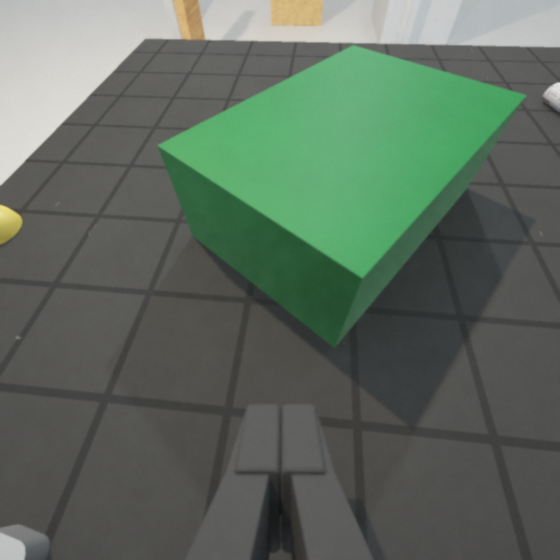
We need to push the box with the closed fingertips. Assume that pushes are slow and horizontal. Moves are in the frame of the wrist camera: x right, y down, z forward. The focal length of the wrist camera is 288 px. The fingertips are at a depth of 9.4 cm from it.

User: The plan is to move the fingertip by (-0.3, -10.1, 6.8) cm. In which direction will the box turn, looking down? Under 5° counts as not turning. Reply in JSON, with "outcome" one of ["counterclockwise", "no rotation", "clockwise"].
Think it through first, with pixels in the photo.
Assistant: The push goes from (281, 438) to (275, 192).
In the photo, it goes mostly up.
The center of mass is at (345, 171). Projected to the push's height, it's at (346, 167).
The push's line passes left of the center of mass.
Pushing up, left of the center of mass, turns it clockwise.
Answer: {"outcome": "clockwise"}
